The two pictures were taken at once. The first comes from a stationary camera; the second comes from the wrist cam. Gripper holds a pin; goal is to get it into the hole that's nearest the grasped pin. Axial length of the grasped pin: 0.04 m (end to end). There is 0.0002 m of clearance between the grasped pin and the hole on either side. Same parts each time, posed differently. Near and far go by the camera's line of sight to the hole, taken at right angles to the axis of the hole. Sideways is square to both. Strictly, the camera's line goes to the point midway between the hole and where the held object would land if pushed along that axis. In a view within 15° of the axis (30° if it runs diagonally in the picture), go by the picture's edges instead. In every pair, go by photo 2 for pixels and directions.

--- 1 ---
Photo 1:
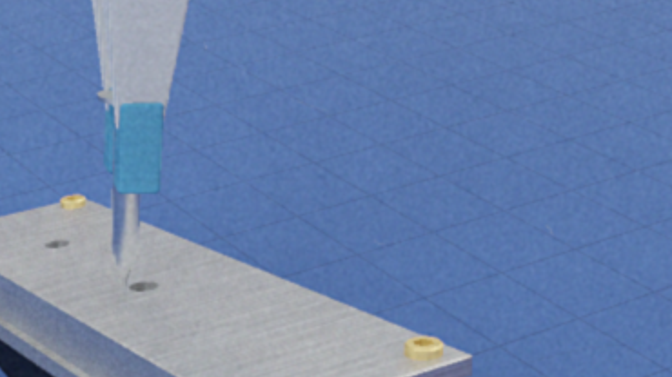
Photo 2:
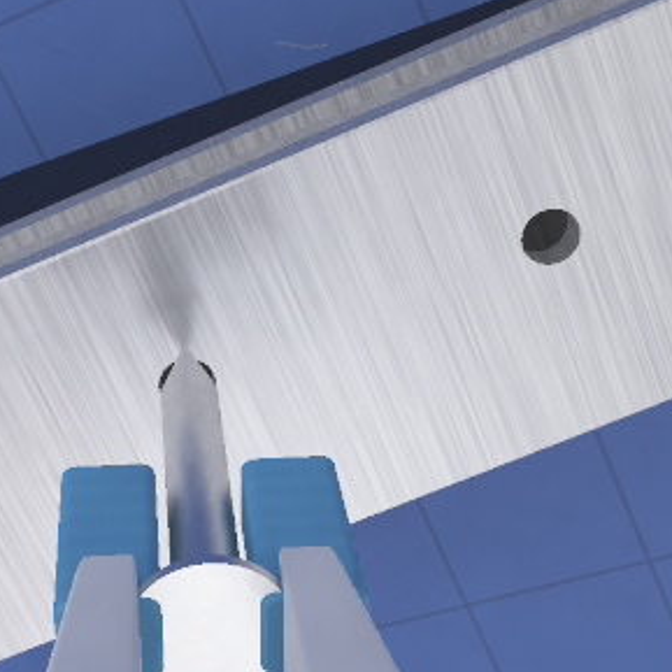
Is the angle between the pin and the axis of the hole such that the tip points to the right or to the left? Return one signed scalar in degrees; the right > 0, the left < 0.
2
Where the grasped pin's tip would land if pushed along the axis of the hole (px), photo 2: x=184, y=348
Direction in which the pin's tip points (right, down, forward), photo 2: [-0.01, -0.42, 0.91]

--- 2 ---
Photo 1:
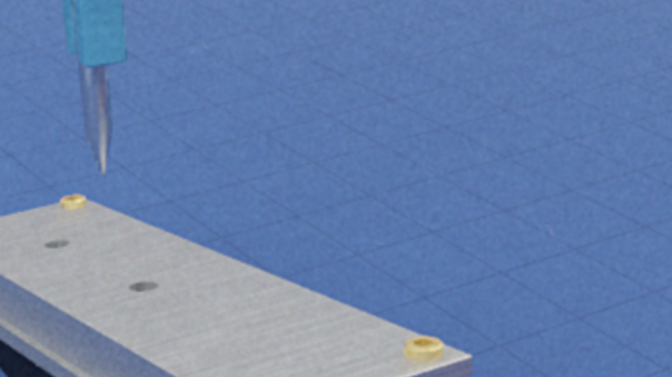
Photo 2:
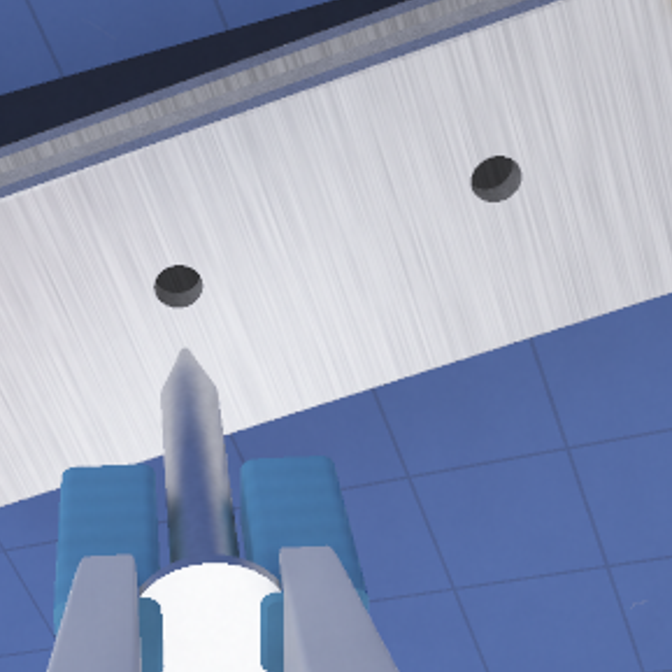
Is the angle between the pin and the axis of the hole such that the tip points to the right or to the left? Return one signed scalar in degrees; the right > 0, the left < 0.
0
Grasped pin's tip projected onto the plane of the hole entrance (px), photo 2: x=174, y=241
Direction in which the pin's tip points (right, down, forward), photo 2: [-0.01, -0.42, 0.91]

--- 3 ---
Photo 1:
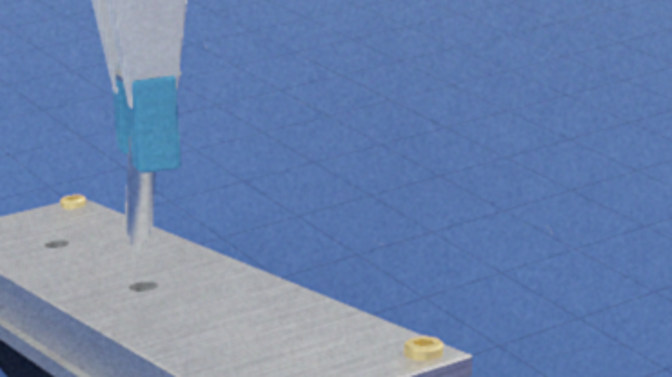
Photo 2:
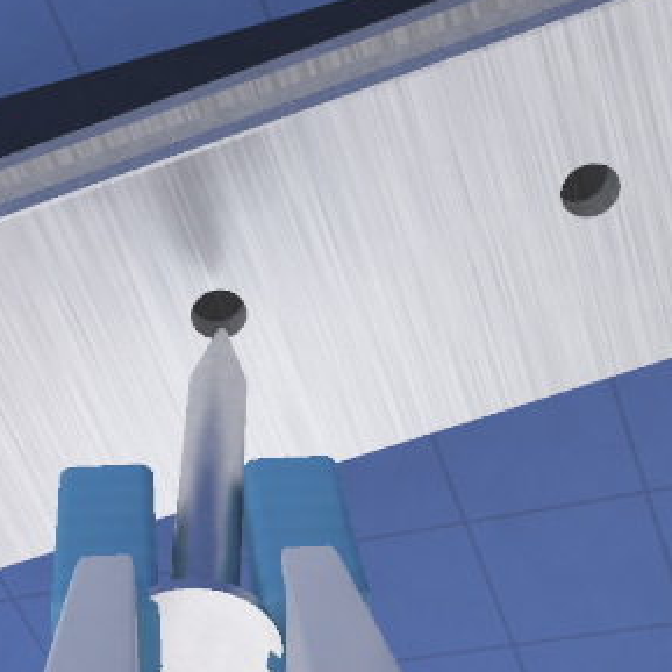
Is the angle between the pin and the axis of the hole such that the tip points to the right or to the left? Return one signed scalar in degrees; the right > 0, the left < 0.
8
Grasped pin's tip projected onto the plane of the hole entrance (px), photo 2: x=218, y=305
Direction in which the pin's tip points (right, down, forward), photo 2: [0.10, -0.52, 0.85]

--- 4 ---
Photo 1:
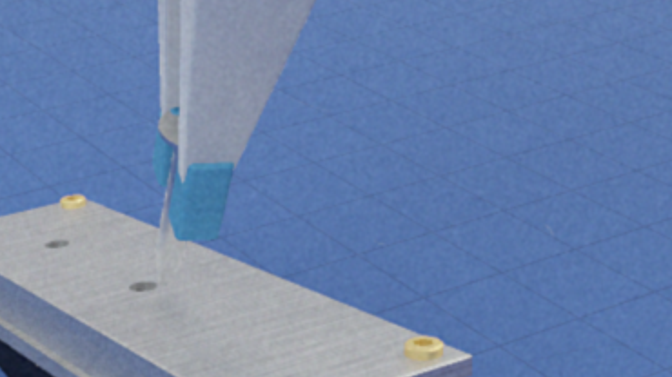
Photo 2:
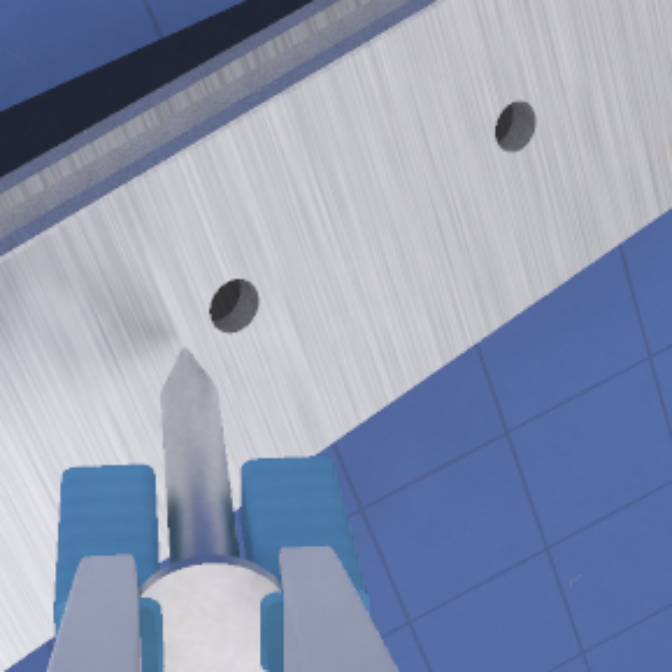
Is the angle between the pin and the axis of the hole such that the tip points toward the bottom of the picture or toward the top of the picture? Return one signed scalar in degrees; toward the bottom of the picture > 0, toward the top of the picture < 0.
-23
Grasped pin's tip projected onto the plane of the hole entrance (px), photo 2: x=177, y=345
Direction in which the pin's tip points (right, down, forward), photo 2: [-0.01, -0.42, 0.91]
